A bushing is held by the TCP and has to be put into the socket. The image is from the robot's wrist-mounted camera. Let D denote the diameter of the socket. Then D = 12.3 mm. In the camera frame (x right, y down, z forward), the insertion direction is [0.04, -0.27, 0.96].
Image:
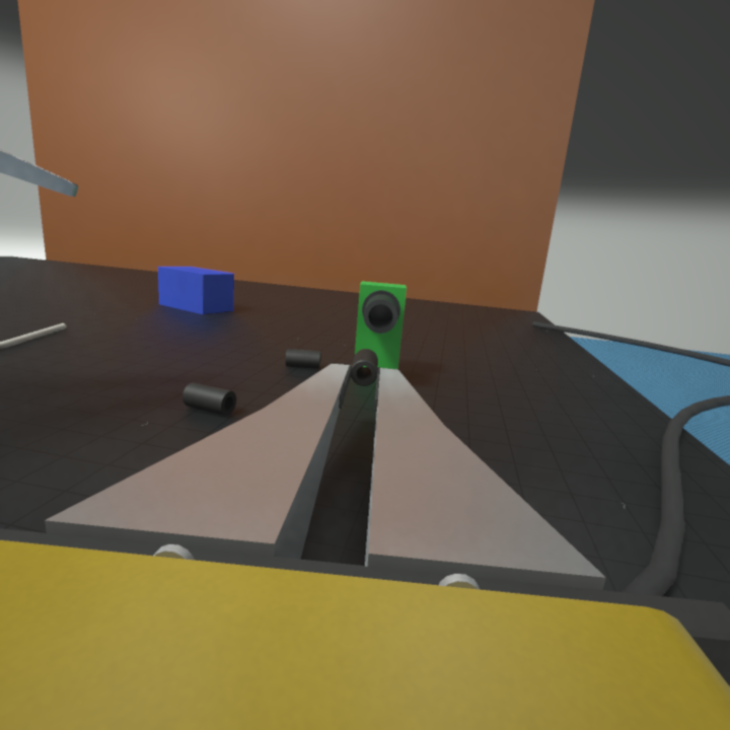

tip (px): (365, 360)
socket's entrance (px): (380, 316)
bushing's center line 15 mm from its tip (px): (364, 370)
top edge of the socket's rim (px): (380, 304)
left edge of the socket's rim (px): (368, 316)
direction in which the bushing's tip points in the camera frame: [0.04, -0.27, 0.96]

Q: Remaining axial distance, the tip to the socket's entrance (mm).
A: Can't tell exactly when looking along the axis: probably 19 to 42 mm. A look from the side would help.
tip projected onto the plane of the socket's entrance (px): (369, 341)

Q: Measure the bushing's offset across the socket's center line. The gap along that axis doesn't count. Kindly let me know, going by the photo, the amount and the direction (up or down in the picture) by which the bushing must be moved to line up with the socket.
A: Up, 12.5 mm

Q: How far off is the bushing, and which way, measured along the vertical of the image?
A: 12.5 mm toward the bottom

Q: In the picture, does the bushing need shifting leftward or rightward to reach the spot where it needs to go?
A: It needs shifting rightward.

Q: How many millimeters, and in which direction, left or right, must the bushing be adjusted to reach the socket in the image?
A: 5.5 mm, right

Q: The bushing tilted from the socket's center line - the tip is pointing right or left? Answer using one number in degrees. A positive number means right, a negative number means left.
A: 0
